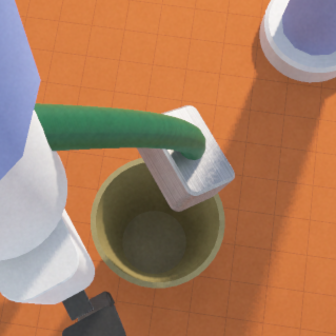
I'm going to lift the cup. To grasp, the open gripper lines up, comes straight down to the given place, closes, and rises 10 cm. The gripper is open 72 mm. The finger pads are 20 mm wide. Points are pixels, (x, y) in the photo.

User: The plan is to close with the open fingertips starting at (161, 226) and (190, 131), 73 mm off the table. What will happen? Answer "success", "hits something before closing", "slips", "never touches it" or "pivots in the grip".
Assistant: success
